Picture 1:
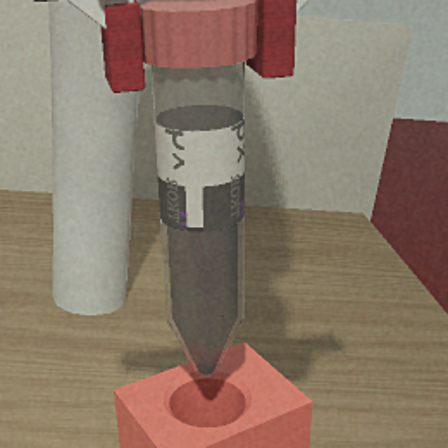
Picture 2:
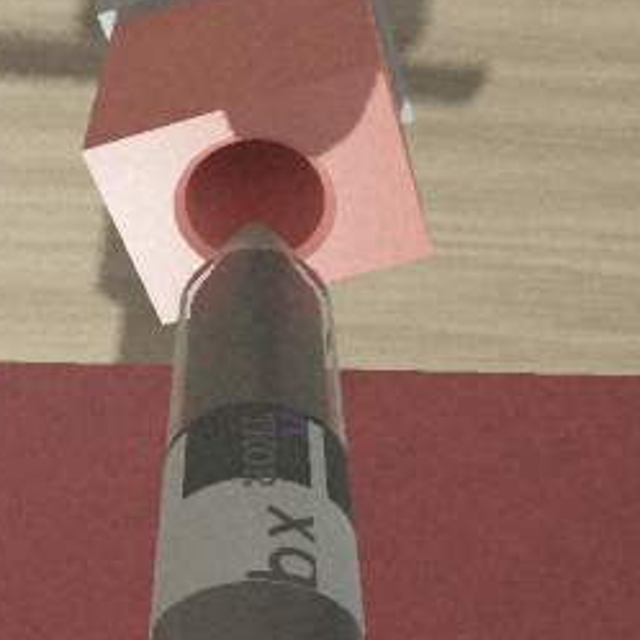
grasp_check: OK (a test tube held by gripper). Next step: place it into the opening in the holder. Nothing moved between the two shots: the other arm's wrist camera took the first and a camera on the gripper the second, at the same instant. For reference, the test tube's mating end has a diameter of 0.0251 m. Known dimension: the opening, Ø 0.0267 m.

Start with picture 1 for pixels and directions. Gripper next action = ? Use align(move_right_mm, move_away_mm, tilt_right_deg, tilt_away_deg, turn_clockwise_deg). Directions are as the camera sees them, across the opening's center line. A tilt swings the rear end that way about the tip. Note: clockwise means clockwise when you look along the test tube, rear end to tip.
align(0.1, -0.5, 0, 0, 0)

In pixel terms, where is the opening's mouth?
[207, 397]

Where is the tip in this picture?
[206, 371]

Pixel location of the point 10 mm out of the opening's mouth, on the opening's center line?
[206, 374]

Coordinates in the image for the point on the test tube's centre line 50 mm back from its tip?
[202, 239]

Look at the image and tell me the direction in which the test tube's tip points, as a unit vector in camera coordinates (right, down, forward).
[0.05, 0.87, 0.49]

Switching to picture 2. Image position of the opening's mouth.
[254, 207]

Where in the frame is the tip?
[255, 237]

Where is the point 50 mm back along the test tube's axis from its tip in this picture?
[256, 427]

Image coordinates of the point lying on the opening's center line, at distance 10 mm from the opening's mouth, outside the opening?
[255, 237]

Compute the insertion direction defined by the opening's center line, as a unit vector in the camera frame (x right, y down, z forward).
[0.00, -0.60, 0.80]

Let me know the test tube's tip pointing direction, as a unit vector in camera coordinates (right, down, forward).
[0.00, -0.60, 0.80]

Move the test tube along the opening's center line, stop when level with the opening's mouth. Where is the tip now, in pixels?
[255, 205]

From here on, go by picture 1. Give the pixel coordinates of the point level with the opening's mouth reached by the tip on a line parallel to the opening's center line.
[207, 396]

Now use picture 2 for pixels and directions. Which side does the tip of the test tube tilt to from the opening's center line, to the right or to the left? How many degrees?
0°
